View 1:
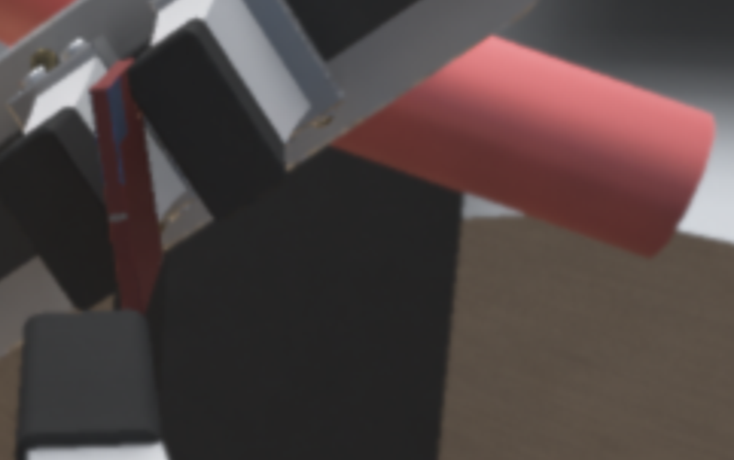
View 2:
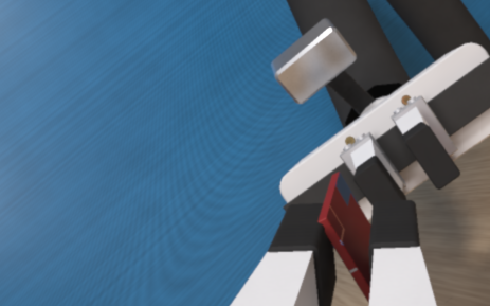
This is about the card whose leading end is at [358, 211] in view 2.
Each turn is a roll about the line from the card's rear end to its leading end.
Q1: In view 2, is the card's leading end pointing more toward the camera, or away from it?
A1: Away

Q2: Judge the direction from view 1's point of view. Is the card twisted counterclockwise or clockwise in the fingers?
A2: Clockwise

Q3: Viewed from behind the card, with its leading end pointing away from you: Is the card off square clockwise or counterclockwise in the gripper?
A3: Counterclockwise

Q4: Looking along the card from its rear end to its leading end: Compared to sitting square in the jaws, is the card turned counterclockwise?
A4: Yes
